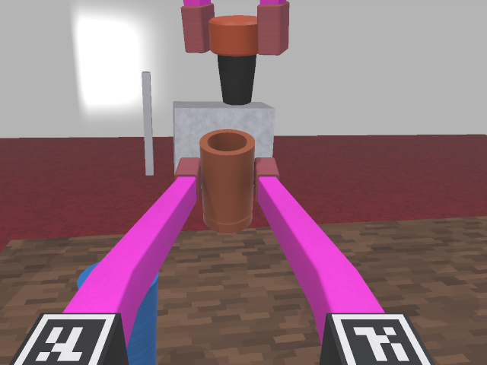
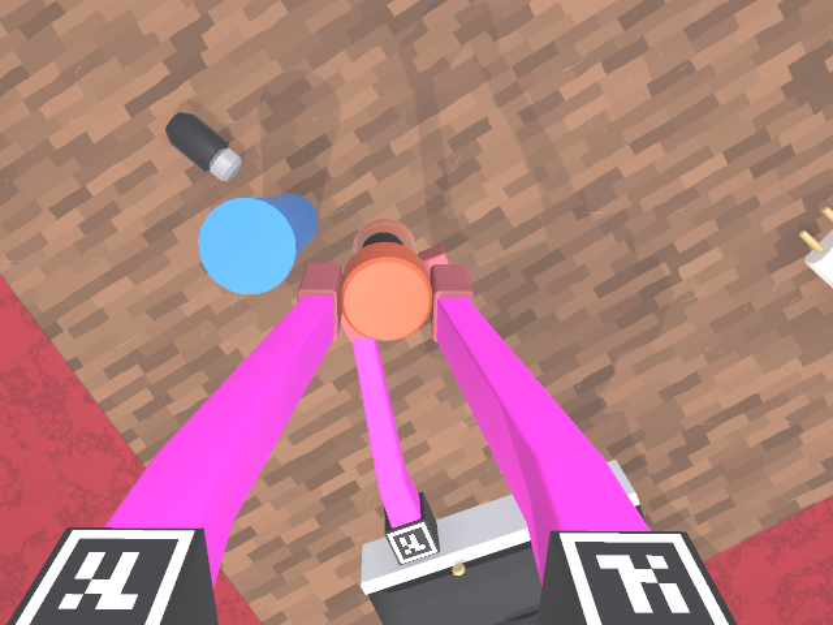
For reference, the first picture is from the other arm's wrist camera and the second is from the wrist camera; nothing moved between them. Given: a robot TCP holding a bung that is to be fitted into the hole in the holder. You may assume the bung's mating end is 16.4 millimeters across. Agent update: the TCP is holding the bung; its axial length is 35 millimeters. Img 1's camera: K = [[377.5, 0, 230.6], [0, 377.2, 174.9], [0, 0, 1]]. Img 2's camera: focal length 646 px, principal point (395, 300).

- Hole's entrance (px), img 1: (227, 141)
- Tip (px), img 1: (237, 100)
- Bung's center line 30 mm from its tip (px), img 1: (236, 30)
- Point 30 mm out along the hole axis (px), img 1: (226, 71)
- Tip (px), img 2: (383, 252)
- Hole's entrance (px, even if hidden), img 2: (391, 296)
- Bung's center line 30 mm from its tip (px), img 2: (386, 294)
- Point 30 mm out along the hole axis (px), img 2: (398, 344)
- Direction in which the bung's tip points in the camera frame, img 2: [-0.04, -0.42, 0.91]
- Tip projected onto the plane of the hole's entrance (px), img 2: (381, 239)
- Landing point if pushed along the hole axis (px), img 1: (236, 121)
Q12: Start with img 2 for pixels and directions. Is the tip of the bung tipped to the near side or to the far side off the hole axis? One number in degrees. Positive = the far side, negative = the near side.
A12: +3
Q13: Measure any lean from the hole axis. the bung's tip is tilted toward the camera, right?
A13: no
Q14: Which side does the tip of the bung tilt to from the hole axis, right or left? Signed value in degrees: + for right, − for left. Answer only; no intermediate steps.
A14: +1
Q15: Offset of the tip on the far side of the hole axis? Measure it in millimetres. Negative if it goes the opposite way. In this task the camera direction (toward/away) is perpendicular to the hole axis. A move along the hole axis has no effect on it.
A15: -20
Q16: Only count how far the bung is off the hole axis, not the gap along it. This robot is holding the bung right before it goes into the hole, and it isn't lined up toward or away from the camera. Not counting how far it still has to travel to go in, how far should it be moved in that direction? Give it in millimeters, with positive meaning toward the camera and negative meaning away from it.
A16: -20 mm
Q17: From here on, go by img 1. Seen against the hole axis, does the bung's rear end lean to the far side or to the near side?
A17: Far side
